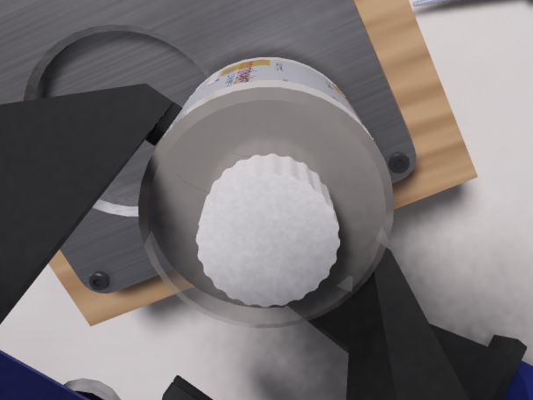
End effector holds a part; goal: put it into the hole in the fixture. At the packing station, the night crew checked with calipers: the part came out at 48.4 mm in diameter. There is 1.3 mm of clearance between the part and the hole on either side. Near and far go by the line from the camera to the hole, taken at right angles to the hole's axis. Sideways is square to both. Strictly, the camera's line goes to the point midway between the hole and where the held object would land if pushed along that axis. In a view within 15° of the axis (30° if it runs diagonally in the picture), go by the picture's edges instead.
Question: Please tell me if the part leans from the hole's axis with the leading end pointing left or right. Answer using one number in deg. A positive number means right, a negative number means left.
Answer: -1
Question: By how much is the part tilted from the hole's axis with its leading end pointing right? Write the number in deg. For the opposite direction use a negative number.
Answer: -1
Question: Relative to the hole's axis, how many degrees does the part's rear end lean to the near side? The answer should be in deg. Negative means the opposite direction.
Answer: 9
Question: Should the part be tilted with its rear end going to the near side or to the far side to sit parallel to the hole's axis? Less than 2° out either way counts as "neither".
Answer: Far side
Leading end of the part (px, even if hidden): (268, 147)
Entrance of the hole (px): (126, 125)
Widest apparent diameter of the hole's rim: 196 px
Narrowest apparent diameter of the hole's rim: 171 px
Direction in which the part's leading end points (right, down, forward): [-0.11, -0.20, 0.97]
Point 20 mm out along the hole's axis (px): (101, 154)
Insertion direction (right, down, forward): [-0.02, -0.33, 0.94]
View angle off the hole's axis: 27°
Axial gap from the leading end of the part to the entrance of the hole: 6 mm
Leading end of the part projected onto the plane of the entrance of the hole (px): (271, 139)
